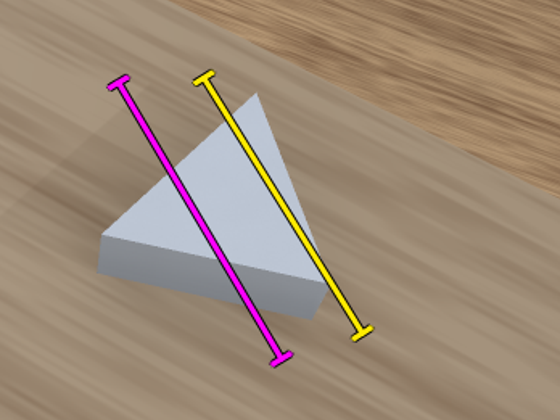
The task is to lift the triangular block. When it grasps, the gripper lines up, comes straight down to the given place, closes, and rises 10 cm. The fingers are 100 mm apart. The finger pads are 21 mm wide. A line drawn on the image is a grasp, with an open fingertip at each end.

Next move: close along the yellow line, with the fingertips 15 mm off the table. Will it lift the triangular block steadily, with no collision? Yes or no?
Yes
